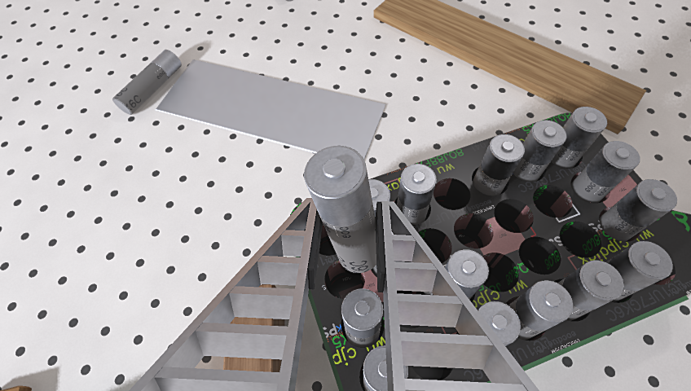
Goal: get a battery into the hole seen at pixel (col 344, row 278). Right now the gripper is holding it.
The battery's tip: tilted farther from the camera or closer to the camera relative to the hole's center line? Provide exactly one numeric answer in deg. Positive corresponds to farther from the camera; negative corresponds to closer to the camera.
-1
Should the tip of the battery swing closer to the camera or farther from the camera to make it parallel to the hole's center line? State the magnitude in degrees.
Farther, 1°
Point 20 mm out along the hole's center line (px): (342, 262)
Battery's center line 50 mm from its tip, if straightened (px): (357, 170)
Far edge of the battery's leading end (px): (357, 233)
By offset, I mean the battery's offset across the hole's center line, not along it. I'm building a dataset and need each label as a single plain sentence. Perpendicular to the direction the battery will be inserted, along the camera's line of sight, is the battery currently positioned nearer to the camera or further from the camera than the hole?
It is positioned nearer to the camera.
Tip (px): (359, 252)
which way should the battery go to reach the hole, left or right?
left
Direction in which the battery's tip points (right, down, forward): [0.14, 0.49, 0.86]
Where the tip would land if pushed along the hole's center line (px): (360, 287)
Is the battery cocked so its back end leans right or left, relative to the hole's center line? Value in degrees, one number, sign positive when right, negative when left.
-6
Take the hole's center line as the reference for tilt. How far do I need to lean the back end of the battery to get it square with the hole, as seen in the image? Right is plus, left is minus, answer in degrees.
6°
